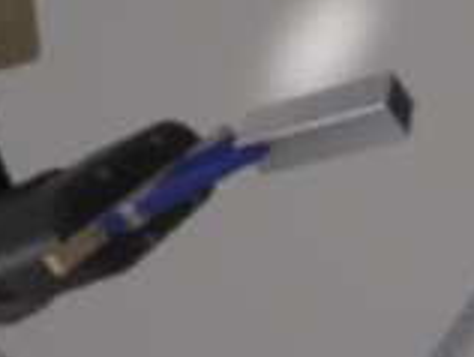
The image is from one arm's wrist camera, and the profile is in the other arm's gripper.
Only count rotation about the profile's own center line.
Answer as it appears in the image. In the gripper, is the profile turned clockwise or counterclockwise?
Counterclockwise
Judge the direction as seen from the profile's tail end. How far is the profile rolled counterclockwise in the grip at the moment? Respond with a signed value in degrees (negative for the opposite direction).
-25
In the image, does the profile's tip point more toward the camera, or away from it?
Toward
